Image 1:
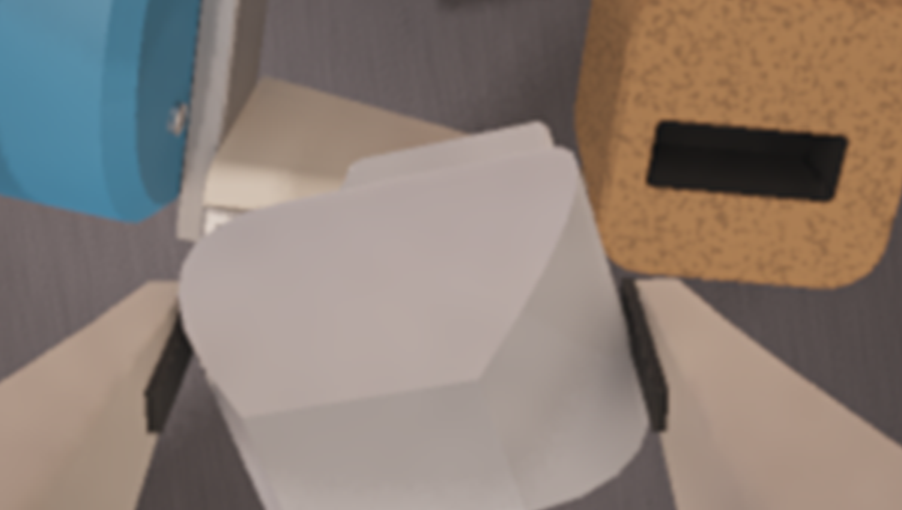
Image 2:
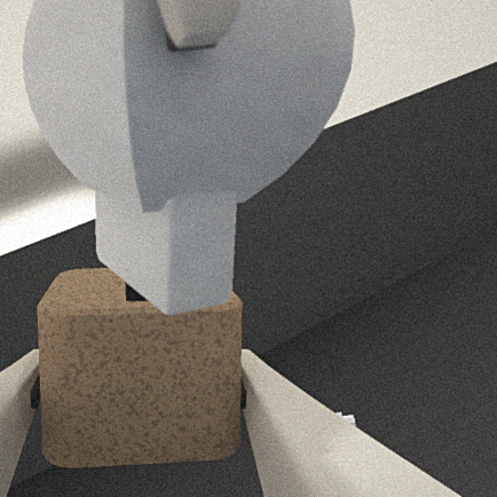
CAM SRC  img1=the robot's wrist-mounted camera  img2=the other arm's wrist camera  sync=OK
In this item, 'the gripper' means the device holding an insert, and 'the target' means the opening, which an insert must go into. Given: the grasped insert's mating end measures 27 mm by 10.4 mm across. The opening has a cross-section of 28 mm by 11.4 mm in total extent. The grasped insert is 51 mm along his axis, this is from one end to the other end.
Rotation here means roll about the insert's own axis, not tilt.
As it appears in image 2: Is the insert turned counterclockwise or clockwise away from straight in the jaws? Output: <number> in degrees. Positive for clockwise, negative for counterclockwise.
-17
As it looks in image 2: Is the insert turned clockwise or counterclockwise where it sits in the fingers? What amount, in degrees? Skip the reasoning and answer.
Counterclockwise, 17 degrees
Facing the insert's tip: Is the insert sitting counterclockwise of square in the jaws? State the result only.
No
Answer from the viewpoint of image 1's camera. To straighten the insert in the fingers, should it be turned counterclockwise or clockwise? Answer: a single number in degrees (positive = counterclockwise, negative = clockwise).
-17
